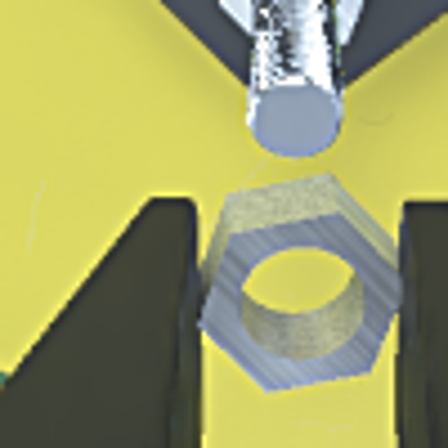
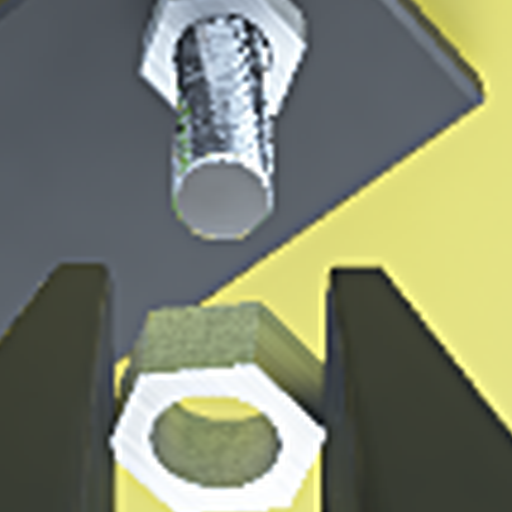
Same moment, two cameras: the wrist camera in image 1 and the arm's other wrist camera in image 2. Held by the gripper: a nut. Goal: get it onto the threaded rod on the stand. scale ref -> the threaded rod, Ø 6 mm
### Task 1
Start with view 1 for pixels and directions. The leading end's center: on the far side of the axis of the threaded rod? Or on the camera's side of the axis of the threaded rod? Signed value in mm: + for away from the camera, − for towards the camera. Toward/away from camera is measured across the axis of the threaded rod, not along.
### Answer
-0.7
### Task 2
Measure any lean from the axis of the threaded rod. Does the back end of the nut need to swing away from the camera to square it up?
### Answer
Yes
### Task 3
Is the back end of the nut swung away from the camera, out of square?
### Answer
No
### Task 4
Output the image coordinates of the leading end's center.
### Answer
(294,259)
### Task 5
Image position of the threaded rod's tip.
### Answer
(295,120)
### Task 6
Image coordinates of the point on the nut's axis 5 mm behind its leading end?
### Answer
(302,303)
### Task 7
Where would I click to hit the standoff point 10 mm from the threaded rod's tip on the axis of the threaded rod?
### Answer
(295,207)
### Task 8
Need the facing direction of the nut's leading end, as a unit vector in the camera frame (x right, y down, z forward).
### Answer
[-0.04, -0.40, 0.92]
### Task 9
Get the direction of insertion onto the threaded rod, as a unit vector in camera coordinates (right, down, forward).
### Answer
[0.04, -0.50, 0.86]
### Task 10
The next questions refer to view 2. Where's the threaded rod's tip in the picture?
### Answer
(222,199)
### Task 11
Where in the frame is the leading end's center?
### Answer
(223,373)
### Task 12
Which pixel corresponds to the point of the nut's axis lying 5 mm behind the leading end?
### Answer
(215,441)
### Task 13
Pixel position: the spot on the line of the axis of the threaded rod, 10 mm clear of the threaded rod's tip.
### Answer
(223,293)
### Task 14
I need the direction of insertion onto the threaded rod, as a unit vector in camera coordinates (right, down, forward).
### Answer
[0.04, -0.50, 0.86]
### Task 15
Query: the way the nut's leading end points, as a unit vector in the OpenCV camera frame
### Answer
[0.11, -0.60, 0.79]
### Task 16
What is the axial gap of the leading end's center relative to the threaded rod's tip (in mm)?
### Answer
16.4 mm
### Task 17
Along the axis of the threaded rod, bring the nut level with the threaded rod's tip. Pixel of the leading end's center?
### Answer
(222,210)
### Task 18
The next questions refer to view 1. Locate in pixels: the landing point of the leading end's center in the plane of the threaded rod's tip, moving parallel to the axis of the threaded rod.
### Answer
(295,110)
